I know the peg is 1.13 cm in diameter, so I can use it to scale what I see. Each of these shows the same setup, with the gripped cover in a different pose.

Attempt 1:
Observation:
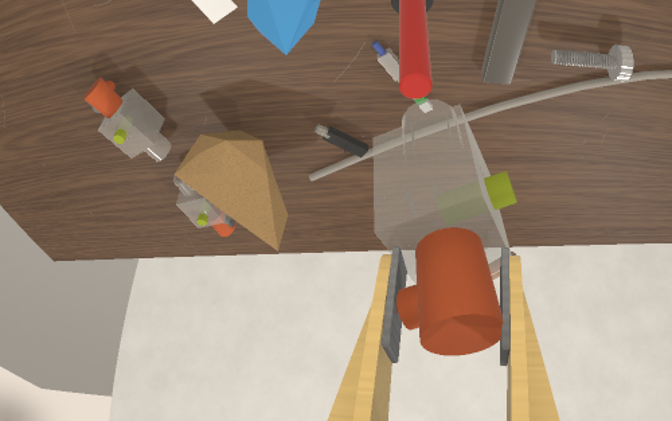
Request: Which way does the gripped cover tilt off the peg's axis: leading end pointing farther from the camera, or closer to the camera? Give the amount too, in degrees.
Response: 7° farther
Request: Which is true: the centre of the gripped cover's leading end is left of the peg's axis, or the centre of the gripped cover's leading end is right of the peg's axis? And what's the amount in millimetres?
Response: 4 mm right
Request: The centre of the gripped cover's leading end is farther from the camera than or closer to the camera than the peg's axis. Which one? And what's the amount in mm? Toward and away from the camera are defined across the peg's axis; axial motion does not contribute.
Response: 4 mm farther
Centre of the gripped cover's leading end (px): (429,121)

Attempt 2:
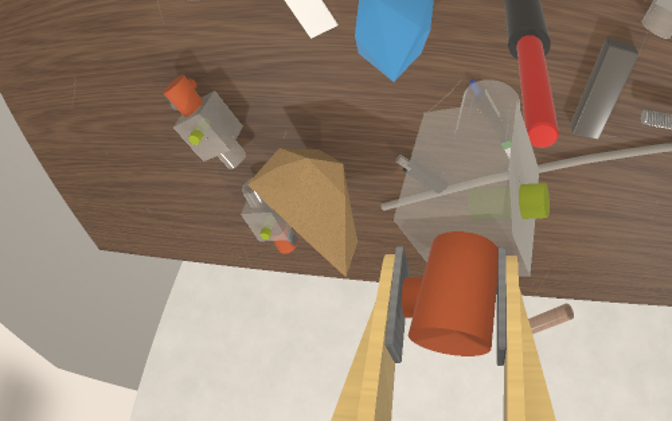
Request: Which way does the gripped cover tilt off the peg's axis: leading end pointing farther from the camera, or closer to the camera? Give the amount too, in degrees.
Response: 6° closer
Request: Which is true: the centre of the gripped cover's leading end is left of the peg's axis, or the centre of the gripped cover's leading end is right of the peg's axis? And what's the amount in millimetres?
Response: 15 mm left
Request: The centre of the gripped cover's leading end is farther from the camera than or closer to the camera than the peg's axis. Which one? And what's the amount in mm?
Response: 17 mm closer
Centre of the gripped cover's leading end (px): (491,101)

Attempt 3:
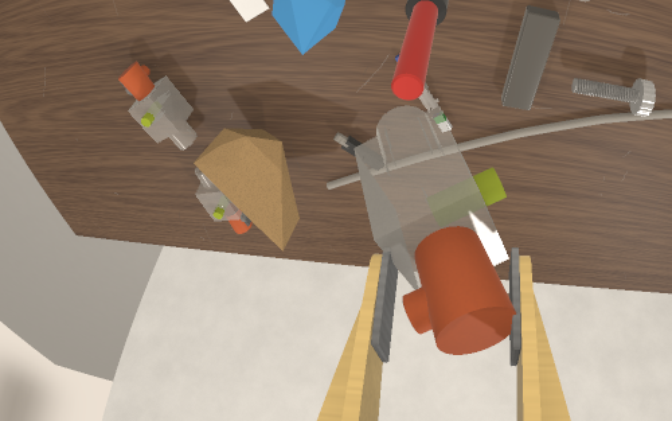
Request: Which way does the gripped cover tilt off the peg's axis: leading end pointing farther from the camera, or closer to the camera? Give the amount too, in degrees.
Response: 8° farther
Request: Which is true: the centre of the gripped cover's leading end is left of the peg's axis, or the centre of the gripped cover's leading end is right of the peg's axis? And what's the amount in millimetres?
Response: 2 mm right
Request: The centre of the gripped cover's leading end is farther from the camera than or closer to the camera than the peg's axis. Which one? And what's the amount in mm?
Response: 5 mm farther
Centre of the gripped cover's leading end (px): (403,128)

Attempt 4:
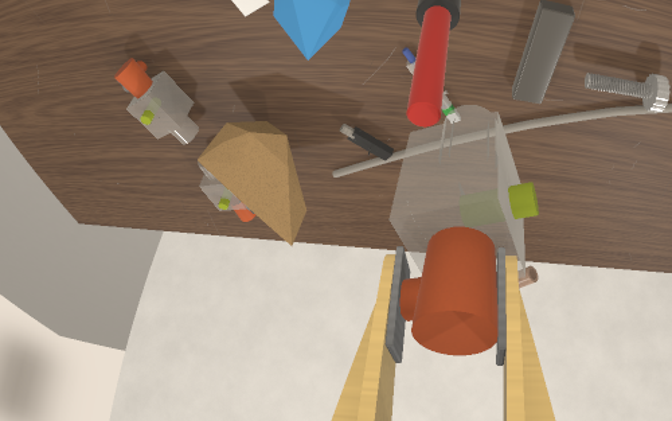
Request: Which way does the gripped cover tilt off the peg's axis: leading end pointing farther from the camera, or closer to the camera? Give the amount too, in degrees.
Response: 10° farther
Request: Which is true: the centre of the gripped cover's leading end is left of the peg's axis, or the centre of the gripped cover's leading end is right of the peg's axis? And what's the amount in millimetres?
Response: 16 mm right
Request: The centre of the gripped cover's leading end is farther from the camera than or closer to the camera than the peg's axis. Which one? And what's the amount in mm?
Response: 2 mm farther
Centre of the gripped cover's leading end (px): (470,127)

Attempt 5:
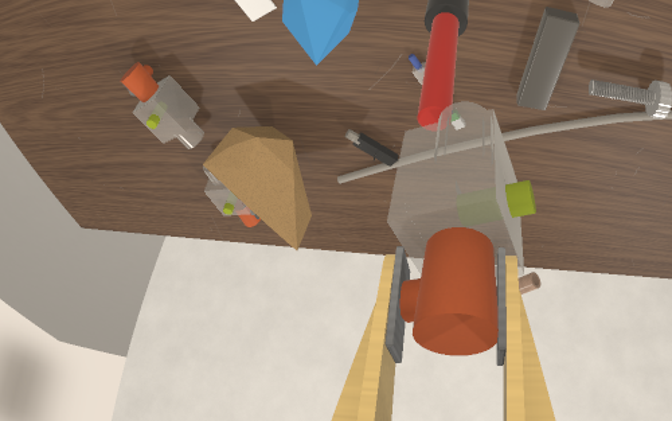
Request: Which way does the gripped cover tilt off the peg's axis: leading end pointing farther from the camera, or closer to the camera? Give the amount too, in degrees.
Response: 8° farther
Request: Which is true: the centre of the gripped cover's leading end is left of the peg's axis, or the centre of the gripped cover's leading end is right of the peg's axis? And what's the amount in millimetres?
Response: 10 mm right
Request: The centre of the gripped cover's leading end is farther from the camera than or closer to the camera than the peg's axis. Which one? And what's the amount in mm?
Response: 2 mm closer
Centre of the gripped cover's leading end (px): (465,124)
